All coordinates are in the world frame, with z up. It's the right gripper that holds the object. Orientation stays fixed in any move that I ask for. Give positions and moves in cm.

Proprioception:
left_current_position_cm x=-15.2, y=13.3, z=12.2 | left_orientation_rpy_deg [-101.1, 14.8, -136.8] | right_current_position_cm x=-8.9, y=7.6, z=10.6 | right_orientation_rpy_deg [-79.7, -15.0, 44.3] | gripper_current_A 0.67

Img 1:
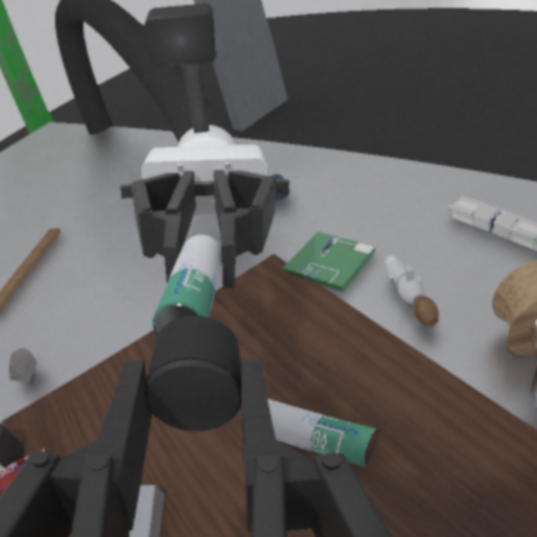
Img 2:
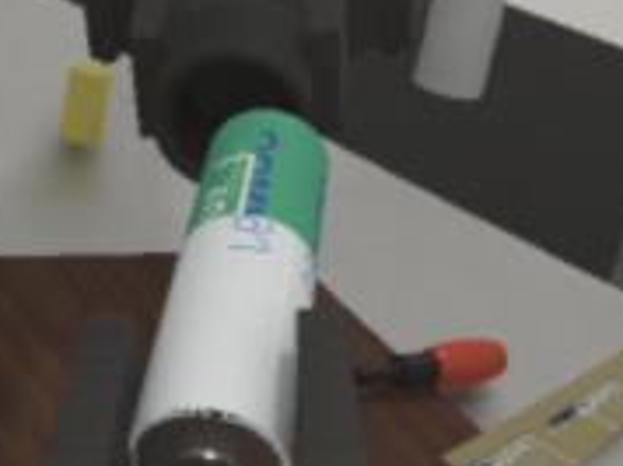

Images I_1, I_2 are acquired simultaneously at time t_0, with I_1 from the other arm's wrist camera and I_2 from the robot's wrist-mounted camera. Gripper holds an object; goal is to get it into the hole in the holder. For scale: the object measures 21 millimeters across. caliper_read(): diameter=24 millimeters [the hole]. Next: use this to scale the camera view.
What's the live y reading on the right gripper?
7.6
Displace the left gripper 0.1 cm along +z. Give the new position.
x=-15.2, y=13.3, z=12.3
